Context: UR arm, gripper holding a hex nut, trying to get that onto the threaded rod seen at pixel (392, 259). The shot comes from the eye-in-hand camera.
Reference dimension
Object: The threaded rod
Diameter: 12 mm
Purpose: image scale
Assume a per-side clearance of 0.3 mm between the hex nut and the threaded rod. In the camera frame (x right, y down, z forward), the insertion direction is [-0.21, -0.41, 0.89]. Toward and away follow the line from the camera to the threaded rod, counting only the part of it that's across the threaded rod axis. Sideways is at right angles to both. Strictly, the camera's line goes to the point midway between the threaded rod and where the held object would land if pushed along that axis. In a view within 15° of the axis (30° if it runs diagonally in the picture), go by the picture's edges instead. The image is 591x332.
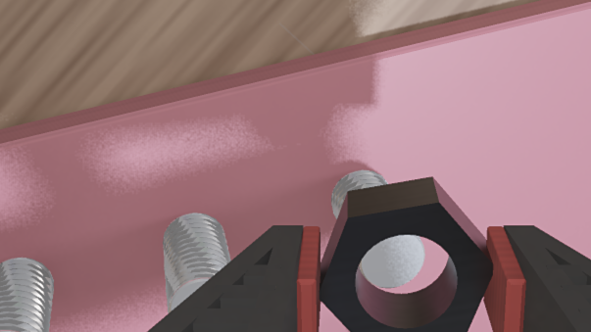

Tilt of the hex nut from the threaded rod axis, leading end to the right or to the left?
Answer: Right
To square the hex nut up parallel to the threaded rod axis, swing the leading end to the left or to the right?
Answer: Left
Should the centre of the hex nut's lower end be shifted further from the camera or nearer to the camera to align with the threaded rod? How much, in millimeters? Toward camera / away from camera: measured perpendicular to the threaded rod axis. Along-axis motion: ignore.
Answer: Further, 19.2 mm
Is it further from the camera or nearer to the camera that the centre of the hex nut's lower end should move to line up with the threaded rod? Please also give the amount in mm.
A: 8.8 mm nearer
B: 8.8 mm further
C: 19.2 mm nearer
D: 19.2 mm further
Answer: D
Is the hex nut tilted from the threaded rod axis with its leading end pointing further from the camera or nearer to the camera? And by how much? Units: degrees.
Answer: Further, 11 degrees
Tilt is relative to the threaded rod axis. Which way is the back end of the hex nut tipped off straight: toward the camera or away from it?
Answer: The back end is tipped toward the camera.
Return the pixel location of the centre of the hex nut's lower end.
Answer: (401, 250)
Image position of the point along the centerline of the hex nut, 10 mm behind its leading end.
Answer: (406, 281)
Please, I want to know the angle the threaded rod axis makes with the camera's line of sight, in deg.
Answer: 32 degrees
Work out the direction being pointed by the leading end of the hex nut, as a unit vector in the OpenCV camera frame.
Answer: [0.00, -0.32, 0.95]
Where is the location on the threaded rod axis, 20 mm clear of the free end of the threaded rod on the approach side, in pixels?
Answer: (426, 322)
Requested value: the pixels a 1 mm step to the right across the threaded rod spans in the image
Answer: 5.9
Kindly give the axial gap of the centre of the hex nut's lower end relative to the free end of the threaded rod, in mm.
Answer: 29.4 mm
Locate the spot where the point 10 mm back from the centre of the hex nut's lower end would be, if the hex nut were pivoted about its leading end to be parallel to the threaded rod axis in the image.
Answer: (422, 288)
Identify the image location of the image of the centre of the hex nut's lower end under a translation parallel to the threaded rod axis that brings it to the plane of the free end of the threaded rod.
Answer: (354, 164)
